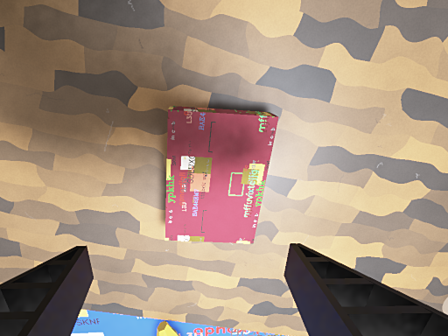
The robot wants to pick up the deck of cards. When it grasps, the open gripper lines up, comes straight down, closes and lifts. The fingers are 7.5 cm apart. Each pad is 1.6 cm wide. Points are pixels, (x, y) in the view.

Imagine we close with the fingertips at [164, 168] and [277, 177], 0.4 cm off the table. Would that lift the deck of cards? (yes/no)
yes
